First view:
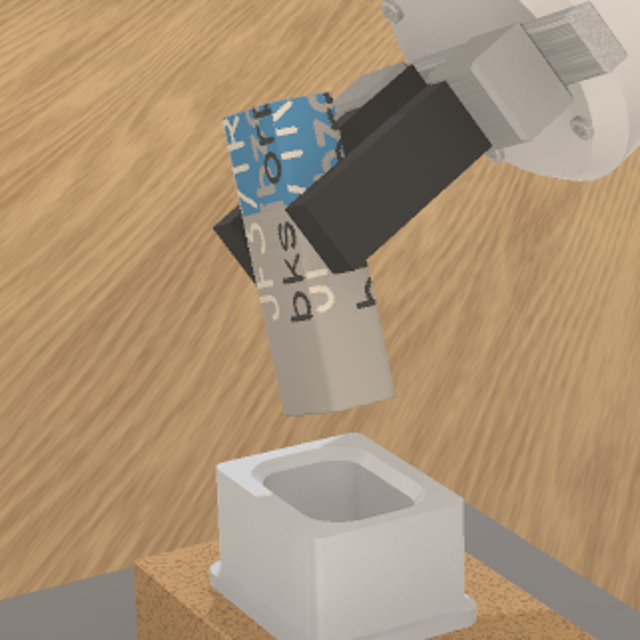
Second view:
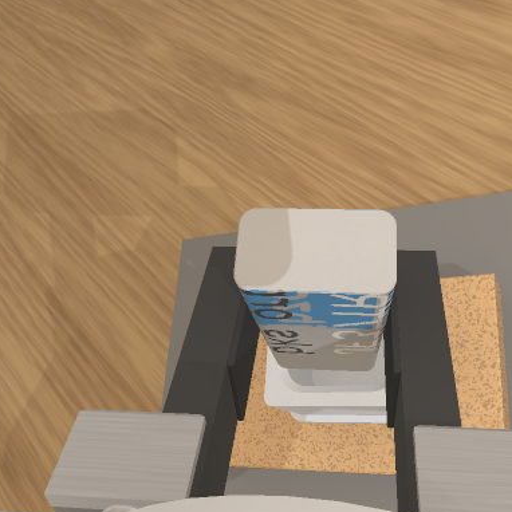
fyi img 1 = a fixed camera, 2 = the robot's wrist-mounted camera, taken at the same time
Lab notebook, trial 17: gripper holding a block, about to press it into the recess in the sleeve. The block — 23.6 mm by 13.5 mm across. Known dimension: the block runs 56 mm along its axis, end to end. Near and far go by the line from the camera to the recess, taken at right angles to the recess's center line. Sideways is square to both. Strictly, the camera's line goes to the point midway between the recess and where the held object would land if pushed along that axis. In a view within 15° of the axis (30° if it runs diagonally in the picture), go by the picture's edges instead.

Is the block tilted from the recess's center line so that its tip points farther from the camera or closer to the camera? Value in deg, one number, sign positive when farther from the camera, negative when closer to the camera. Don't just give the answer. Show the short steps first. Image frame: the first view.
If it were straight, the block would be seen about 69° from end-on
It's seen about 87° from end-on
Its tail end leans 87 - 69 = 18° farther from the camera, so its tip points closer to the camera
Answer: -18
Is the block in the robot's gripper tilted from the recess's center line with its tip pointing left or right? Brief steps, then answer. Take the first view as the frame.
Tip at (339, 406)
50 mm back along its center line: (283, 139)
If it were straight, that would be at (331, 142)
The difference has a component of 49.2 px left
At about 5.56 px/mm, that's 49.2 / 5.56 = 8.8 mm
Its tail end leans asin(8.8 / 50) = 10° that way, so its tip points right
Answer: Right
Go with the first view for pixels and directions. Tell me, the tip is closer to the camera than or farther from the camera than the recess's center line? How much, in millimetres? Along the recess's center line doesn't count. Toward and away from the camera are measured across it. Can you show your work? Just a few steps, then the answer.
The first view: tip at (339, 406), recess at (337, 482)
The second view: tip at (326, 342), recess at (336, 346)
Let g be the gap along the axis, d the offset away from the first view's camera, and s the offset to the right in the first view
s ≈ 0.8 mm
In the first view it looks 13.7 mm out along the axis: 0.92 g + 0.38 d = 13.7
In the second view it looks 2.7 mm out along the axis: 0.41 g - 0.91 d - 0.06 s = 2.7
Solving: g = 13.6 mm, d = 3.1 mm
Answer: Farther, 3.1 mm
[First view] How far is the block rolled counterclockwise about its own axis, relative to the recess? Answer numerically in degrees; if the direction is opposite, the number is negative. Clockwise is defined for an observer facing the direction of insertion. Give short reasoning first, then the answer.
Across its tip, its midline runs from (306, 414) to (371, 399)
Matched to the recess, that would run from (306, 414) to (371, 399)
So it's rolled about 0°
Answer: 0
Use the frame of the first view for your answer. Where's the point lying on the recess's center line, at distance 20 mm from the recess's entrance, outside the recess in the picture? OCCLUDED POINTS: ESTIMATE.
(334, 379)
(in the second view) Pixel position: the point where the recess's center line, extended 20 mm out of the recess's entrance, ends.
(306, 327)
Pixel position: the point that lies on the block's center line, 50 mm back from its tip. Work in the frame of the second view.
(317, 265)
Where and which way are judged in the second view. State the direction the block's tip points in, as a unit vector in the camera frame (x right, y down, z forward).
[0.08, 0.35, 0.93]
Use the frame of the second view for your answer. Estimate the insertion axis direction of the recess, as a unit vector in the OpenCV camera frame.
[0.42, 0.32, 0.85]
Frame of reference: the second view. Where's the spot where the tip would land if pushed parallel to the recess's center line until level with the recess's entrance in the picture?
(345, 353)
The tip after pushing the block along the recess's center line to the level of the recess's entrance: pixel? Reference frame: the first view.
(341, 476)
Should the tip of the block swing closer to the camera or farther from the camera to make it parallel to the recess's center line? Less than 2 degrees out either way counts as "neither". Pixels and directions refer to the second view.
Closer
